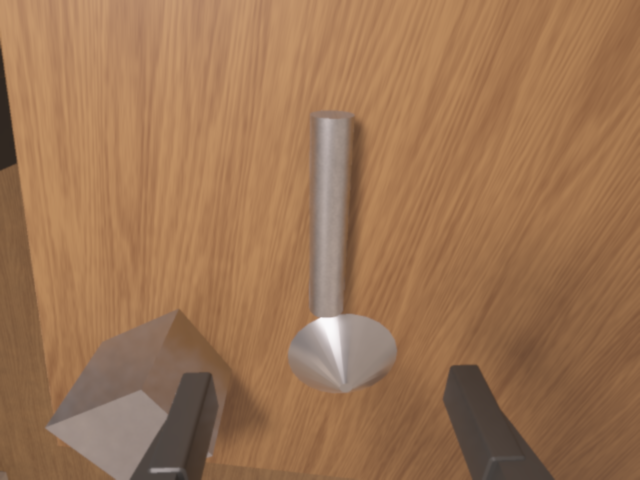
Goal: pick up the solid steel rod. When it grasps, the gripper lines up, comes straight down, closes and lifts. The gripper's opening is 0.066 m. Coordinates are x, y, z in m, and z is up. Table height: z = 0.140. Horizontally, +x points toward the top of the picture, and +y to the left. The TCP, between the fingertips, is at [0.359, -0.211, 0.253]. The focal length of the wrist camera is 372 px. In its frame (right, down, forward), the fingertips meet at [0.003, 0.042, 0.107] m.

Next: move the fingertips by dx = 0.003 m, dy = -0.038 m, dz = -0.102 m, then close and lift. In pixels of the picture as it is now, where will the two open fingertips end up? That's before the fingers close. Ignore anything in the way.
[329, 220] and [454, 218]

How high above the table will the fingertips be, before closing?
0.011 m

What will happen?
A finger hits the solid steel rod on the way in.
